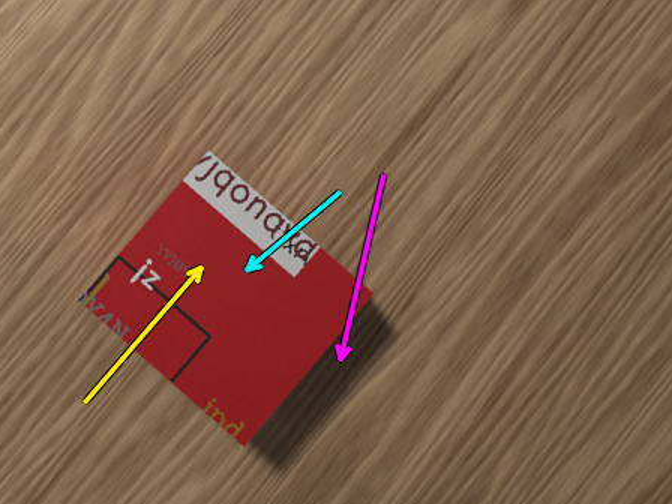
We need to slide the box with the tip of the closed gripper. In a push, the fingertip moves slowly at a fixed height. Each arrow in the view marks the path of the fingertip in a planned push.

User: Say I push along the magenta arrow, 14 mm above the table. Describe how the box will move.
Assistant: It slides, and turns clockwise by about 35° (seen from above).
